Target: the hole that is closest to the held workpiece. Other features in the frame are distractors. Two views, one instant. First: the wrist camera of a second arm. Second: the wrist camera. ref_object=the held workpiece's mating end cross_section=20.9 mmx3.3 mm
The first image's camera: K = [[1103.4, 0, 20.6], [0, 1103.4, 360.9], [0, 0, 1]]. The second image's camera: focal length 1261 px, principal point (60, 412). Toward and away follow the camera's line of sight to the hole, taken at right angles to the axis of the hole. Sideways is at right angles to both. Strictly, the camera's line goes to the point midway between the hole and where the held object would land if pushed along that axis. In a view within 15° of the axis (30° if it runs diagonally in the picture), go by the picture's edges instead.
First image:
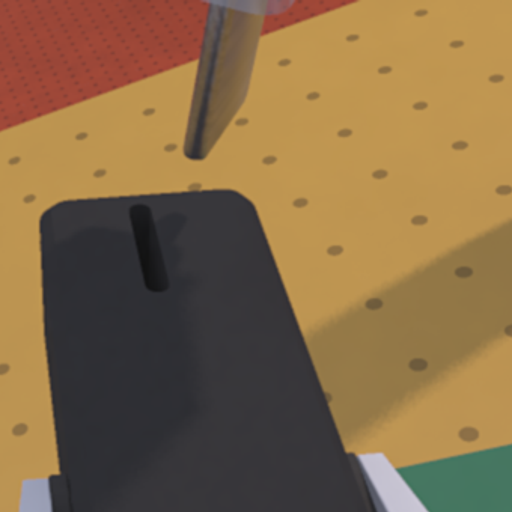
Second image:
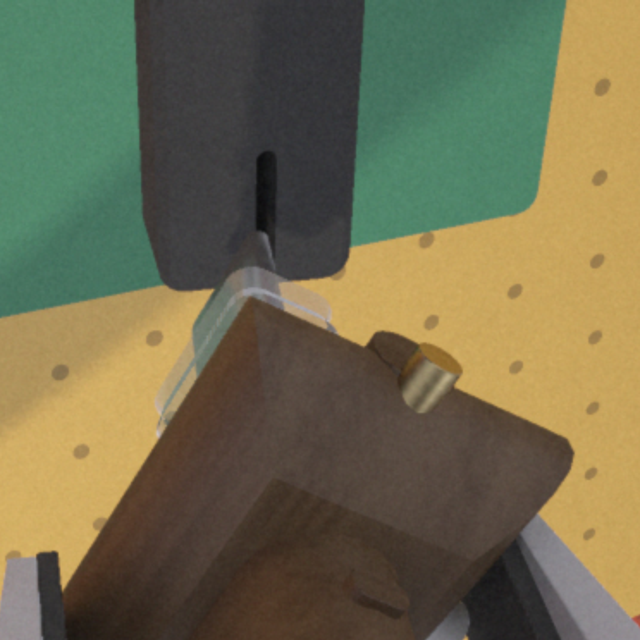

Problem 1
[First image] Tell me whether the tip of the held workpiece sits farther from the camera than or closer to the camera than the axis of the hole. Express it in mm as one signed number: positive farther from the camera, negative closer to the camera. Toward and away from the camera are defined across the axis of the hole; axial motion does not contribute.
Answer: +5.8
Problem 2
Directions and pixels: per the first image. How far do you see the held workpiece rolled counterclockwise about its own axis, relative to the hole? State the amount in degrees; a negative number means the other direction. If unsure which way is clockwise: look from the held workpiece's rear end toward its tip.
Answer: -29.4
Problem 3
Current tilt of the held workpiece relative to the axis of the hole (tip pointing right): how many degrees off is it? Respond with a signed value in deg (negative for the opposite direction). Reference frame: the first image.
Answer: -5.7
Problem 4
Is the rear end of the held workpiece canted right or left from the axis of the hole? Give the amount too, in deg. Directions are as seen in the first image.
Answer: 5.7° right
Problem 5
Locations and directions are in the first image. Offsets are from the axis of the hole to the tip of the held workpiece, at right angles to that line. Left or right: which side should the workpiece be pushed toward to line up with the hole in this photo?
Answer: left
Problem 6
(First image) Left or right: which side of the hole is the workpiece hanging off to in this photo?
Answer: right
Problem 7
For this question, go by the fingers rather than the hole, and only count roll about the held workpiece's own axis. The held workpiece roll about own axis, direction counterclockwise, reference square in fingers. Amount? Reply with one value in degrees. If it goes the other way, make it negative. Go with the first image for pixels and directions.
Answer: -29.4
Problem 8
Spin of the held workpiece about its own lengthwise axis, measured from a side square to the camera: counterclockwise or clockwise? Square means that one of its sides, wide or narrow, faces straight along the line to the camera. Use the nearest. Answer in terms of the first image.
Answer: Clockwise
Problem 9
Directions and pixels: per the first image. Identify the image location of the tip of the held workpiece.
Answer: (215, 125)
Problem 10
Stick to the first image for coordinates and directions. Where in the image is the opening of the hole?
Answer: (148, 246)
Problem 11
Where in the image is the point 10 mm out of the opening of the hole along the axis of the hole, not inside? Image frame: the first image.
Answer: (150, 188)
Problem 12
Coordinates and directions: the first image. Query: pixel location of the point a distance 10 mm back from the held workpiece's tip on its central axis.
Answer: (228, 59)
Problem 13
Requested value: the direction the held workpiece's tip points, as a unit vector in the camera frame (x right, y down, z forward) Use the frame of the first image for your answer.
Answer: [-0.06, 0.73, 0.68]
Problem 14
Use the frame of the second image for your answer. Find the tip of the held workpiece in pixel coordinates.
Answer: (228, 283)
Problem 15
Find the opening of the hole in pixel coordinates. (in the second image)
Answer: (265, 210)
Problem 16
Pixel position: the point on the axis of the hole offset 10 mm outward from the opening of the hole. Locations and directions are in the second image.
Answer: (278, 236)
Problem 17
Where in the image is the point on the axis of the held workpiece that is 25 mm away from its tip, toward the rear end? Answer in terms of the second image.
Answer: (242, 366)
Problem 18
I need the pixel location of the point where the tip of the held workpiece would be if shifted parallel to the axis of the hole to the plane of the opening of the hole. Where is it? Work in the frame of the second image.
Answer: (210, 237)
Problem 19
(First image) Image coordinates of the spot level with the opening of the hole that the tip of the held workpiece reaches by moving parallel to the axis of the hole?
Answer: (206, 225)
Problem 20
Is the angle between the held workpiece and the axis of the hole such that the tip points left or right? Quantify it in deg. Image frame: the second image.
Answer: 5.4° right
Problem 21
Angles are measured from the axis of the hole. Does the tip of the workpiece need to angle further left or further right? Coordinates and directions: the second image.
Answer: Further left
